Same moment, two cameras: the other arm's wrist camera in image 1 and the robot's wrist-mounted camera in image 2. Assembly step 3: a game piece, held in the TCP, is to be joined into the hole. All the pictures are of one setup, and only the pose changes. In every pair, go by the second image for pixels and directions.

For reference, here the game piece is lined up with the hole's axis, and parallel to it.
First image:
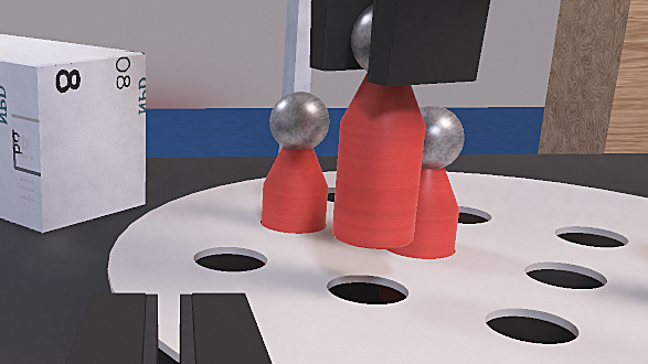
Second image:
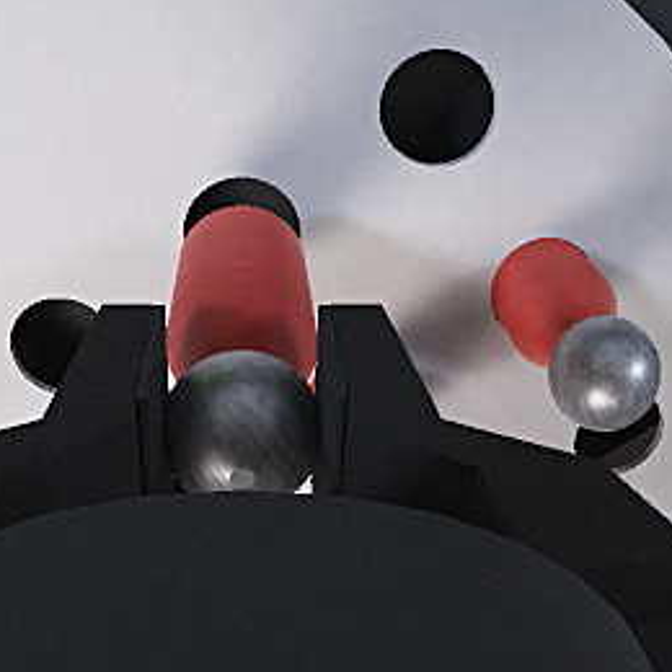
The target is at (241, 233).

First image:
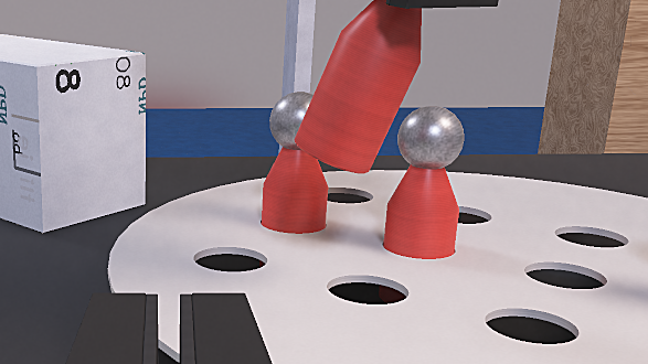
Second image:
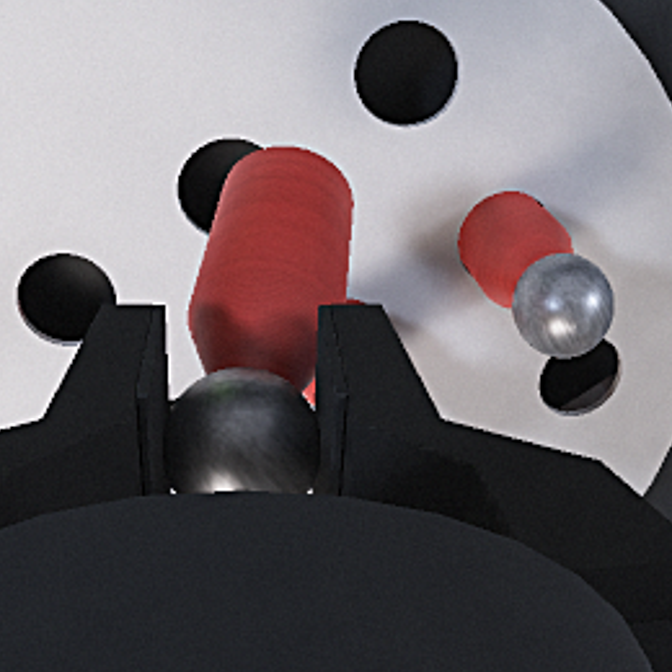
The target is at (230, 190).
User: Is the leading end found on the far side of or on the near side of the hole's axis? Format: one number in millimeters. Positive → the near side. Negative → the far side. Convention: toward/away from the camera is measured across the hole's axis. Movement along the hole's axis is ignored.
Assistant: 7
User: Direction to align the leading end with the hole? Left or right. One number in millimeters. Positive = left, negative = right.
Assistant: 9
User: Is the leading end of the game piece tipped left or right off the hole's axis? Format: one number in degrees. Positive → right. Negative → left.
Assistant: 14

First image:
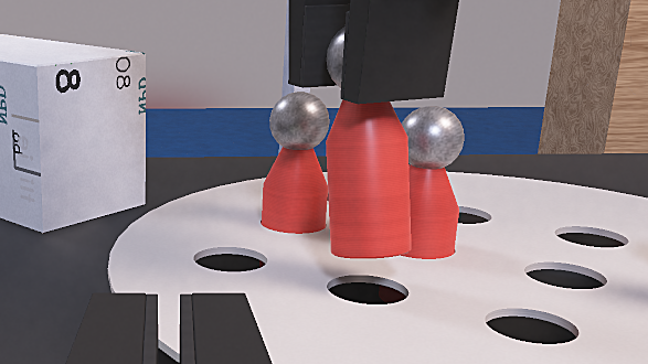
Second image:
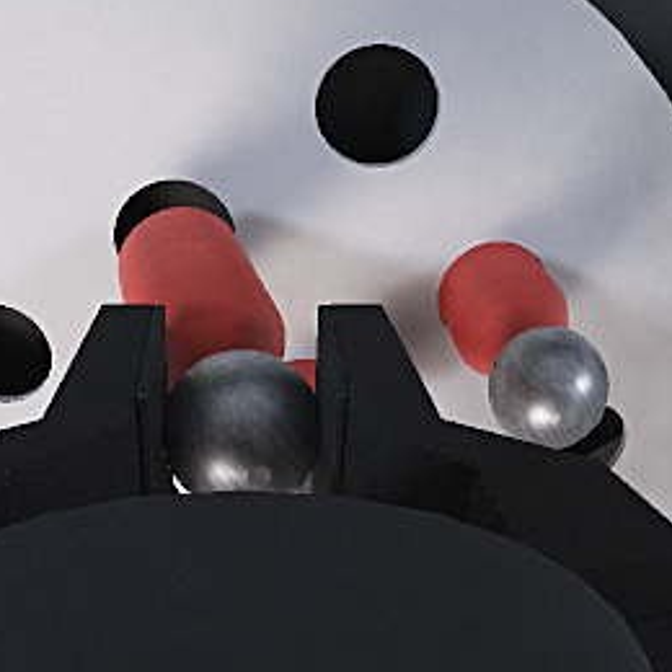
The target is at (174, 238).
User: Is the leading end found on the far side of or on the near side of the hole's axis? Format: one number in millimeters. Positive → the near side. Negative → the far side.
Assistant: -1
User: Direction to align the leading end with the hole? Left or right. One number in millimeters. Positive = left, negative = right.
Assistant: 2
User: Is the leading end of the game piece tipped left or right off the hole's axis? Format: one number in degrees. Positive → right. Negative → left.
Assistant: -11

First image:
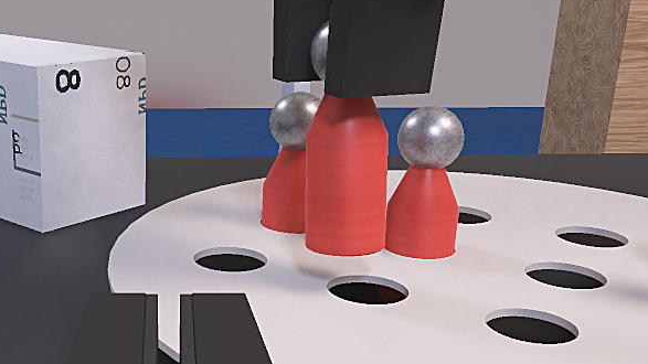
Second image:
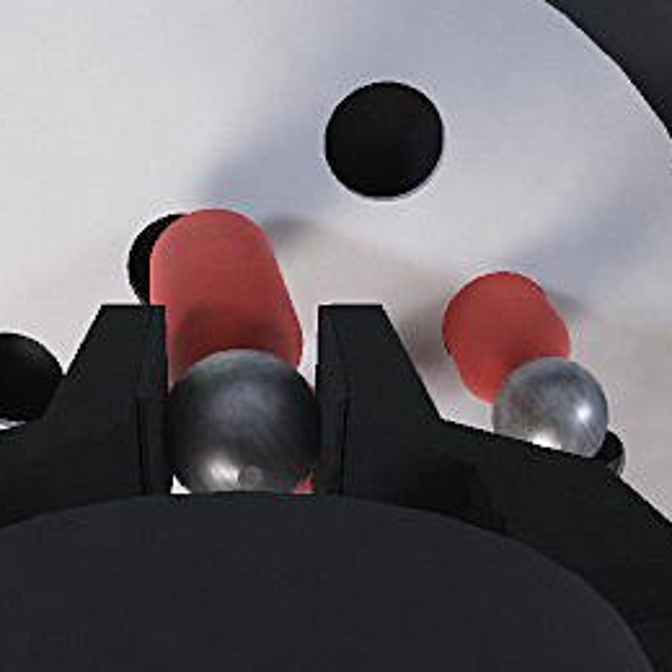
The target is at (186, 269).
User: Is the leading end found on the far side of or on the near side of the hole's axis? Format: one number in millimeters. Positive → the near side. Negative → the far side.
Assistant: 5
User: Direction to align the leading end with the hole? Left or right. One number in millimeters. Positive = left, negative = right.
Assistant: 4
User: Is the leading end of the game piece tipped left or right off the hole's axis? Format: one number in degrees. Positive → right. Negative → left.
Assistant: -5

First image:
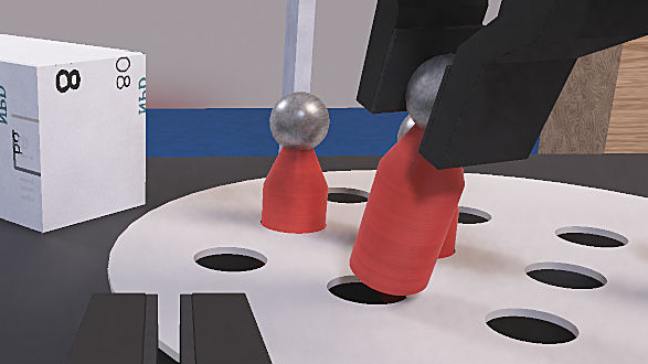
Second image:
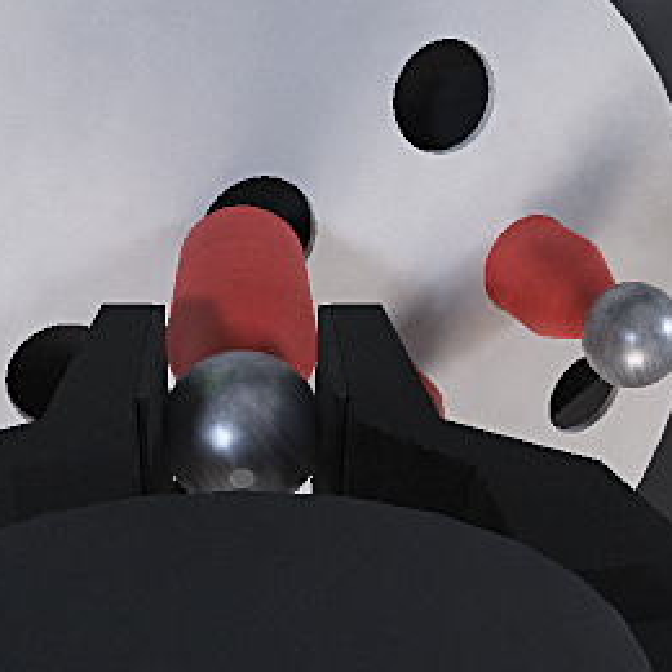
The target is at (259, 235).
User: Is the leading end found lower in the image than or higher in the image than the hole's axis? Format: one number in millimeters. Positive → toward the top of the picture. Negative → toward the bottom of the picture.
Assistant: -2
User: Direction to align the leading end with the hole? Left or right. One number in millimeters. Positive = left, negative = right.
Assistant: -5
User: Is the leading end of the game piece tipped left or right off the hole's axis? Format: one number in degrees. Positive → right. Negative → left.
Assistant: 18

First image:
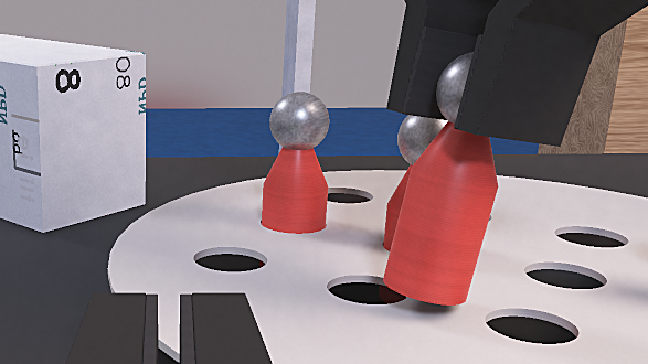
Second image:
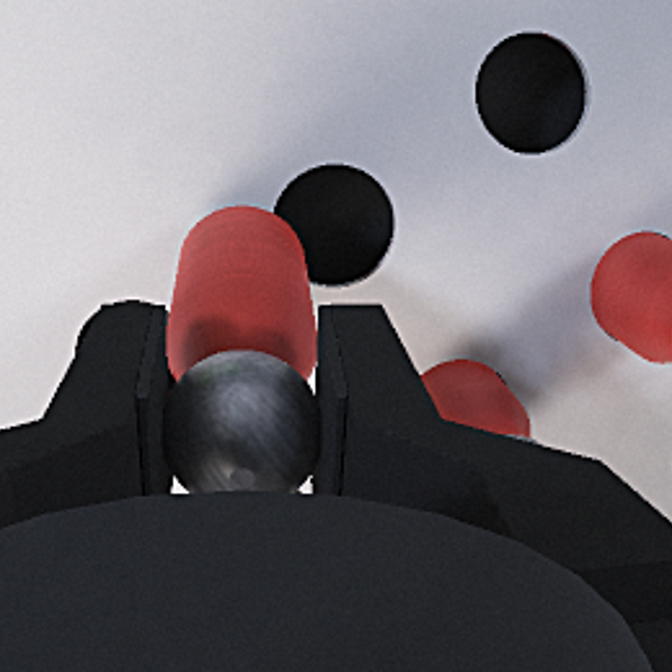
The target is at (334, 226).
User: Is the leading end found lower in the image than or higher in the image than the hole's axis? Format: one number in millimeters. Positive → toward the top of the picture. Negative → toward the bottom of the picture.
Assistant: -5
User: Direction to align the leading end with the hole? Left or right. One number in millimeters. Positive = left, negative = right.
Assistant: -15
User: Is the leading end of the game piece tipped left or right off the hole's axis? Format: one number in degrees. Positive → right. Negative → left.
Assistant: 0
